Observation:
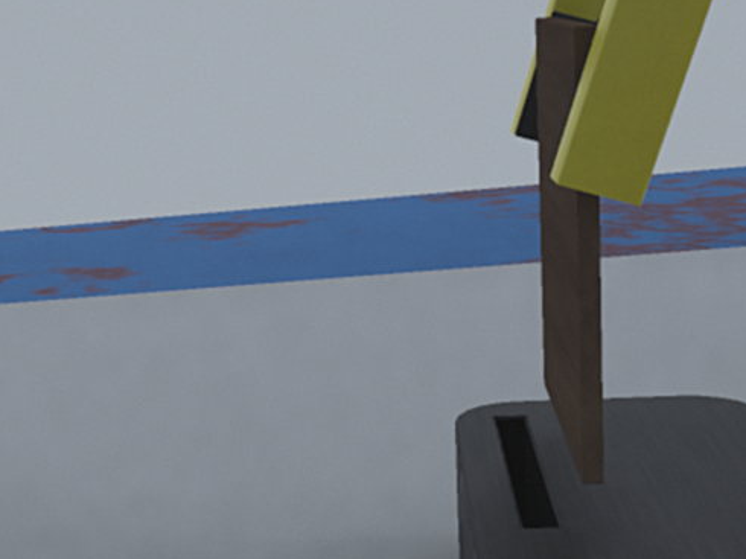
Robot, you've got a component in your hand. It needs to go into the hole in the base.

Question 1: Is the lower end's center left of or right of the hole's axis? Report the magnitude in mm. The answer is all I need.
right, 7 mm

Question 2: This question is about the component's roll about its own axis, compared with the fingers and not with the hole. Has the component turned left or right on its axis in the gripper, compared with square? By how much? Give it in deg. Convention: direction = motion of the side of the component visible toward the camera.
0°

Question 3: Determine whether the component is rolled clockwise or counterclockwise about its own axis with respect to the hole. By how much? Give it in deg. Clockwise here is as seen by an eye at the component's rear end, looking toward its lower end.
0°
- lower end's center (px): (570, 428)
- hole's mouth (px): (523, 465)
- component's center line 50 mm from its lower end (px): (563, 67)
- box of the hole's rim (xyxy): [495, 415, 560, 527]
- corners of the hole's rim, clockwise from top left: (495, 416), (524, 415), (560, 526), (523, 527)
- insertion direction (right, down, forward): [0.07, 0.97, 0.24]
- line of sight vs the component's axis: 73°

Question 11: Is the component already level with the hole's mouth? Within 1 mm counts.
no
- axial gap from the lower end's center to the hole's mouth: 5 mm
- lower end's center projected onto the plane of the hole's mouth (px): (571, 464)
